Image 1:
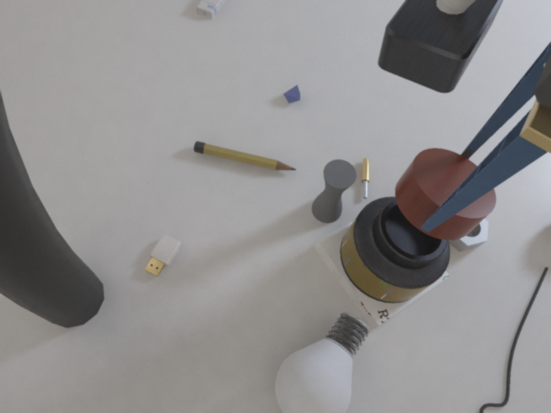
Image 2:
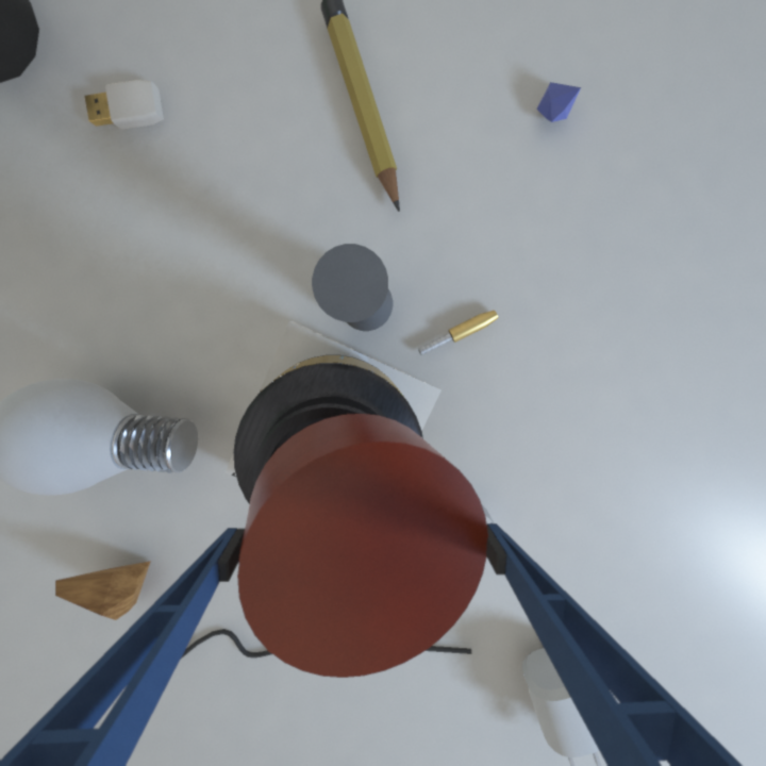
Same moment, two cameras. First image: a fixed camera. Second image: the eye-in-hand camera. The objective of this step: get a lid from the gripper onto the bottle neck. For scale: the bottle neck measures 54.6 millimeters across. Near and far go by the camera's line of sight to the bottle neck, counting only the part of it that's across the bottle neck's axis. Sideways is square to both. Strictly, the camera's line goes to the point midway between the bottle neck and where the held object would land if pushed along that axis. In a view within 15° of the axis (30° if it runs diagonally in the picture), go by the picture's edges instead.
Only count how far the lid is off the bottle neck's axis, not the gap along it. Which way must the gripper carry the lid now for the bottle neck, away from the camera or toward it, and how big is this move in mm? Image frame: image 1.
Toward the camera, 8.3 mm.

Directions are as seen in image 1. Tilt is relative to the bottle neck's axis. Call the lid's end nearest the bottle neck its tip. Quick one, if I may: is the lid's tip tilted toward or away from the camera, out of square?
Toward

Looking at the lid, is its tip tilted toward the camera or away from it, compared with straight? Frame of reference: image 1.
toward
